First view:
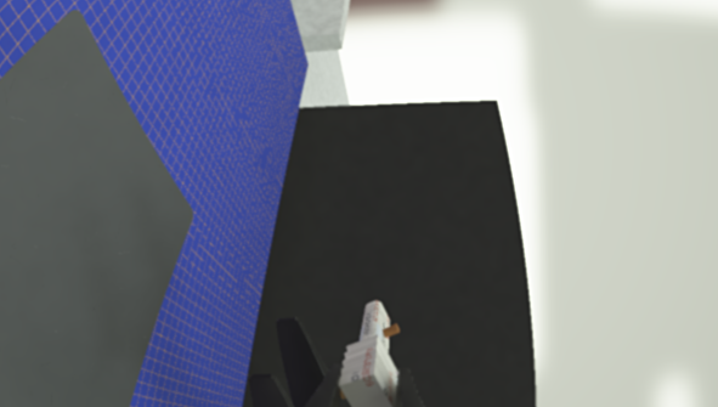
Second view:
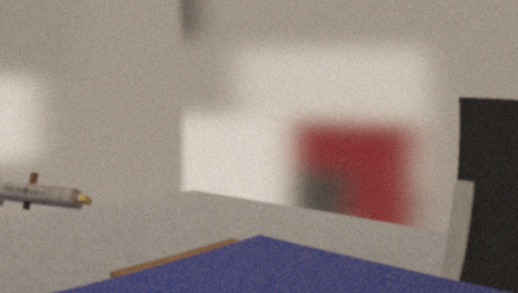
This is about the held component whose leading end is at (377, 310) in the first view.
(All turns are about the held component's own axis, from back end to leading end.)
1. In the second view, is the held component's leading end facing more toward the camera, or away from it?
toward
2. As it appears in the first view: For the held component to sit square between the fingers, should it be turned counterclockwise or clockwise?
clockwise
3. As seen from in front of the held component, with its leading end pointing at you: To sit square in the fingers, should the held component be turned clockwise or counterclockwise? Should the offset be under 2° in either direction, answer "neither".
counterclockwise
